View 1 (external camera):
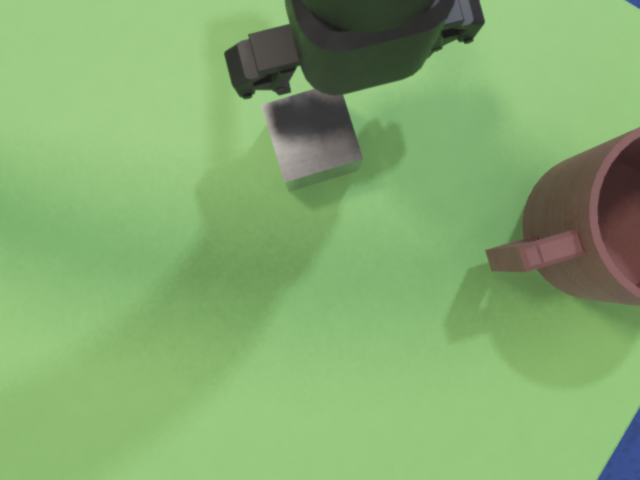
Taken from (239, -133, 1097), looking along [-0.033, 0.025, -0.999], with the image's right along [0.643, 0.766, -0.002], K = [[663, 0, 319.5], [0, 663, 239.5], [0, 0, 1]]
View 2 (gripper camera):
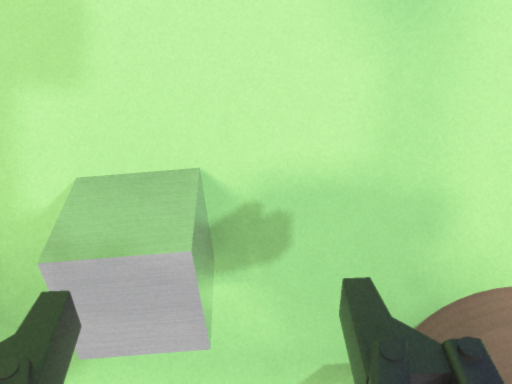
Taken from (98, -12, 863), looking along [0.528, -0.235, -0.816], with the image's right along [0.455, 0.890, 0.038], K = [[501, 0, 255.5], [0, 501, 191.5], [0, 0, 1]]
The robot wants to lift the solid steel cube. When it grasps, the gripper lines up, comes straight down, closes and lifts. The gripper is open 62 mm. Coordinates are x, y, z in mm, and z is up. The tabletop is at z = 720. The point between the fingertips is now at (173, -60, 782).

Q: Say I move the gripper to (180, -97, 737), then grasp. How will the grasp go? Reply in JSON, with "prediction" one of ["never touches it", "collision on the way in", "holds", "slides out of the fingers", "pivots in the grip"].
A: {"prediction": "holds"}

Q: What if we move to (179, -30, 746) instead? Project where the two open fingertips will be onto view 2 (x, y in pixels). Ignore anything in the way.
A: (205, 189) and (422, 180)

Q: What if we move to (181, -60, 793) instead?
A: (83, 370) and (361, 357)

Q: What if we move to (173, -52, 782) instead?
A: (104, 297) and (372, 285)
